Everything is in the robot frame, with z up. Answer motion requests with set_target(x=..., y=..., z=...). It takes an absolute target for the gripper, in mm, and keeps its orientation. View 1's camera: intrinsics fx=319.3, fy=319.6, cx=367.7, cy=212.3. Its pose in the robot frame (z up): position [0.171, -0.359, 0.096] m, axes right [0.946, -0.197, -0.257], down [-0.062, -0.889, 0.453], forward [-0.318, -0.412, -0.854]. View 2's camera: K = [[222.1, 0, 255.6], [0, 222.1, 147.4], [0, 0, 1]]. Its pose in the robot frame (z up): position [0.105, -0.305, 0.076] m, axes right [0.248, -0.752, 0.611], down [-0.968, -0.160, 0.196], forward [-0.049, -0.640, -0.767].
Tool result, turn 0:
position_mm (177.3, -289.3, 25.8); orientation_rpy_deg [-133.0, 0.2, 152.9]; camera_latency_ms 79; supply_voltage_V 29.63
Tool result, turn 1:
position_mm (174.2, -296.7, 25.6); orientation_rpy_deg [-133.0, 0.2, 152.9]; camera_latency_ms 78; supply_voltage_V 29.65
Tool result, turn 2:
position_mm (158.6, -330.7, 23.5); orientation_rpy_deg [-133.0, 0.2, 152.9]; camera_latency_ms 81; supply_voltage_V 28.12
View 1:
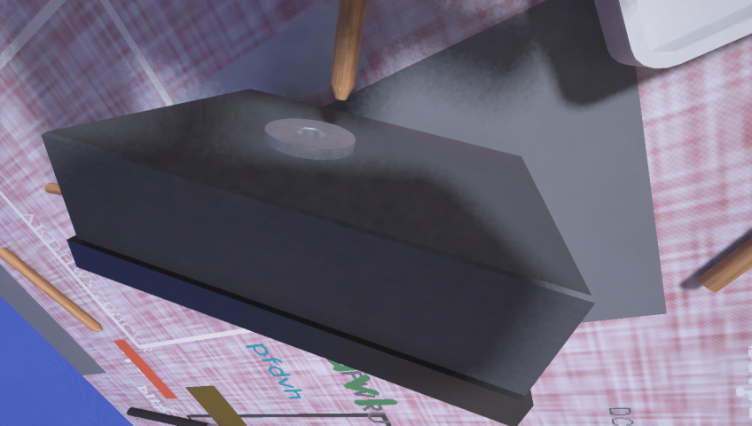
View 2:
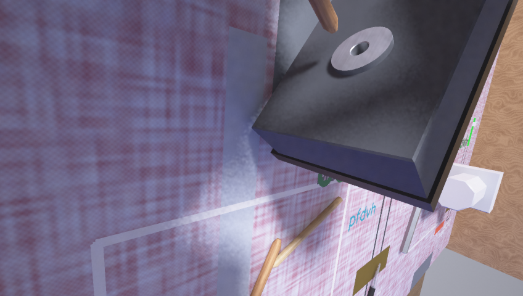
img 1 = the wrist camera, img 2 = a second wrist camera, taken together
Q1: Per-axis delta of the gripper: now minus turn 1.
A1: (-15.6, -34.0, -2.1)
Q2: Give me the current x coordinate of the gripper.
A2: 158.6
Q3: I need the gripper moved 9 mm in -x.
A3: set_target(x=149.6, y=-330.7, z=23.5)
